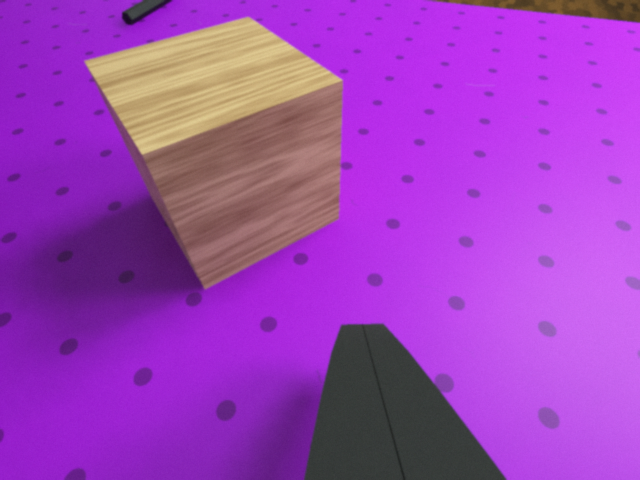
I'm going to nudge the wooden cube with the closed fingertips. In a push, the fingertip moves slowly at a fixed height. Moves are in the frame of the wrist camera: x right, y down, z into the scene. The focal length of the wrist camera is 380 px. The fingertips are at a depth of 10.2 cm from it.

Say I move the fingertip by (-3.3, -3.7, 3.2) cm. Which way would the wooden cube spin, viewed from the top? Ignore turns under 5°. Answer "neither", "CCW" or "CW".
neither

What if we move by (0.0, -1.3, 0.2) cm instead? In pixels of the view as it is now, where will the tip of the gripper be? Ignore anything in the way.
(360, 285)

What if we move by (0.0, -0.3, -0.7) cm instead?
(364, 332)
